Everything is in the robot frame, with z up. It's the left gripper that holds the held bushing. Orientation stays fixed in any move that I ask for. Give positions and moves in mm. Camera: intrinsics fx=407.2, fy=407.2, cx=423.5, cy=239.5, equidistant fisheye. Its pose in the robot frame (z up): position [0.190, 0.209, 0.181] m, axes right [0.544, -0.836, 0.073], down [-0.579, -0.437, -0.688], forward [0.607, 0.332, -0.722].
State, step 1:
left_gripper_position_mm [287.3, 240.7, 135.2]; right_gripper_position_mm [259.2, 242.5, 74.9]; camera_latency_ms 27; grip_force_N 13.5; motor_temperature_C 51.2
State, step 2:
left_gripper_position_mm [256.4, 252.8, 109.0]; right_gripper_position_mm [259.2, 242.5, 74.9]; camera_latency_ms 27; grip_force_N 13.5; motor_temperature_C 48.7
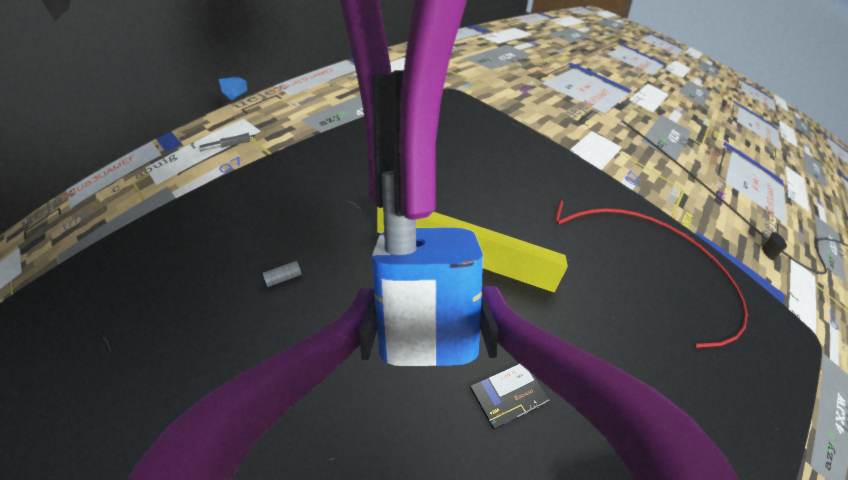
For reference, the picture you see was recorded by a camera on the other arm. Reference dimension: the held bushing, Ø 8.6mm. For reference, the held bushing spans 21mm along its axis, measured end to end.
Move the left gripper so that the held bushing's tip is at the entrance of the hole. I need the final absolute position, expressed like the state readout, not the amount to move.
[262.1, 254.0, 106.0]
